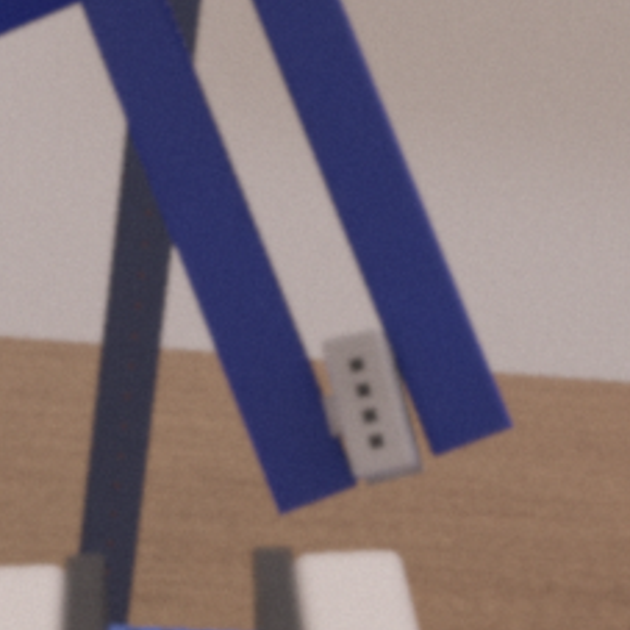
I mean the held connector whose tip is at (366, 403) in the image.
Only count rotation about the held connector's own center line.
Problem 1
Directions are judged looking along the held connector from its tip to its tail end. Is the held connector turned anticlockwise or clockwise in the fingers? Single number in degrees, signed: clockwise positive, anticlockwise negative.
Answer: 7
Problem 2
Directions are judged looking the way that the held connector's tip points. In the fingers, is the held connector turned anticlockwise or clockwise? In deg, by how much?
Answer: 7° anticlockwise
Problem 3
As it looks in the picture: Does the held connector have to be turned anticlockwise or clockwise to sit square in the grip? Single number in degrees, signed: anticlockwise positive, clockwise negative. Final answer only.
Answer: 7
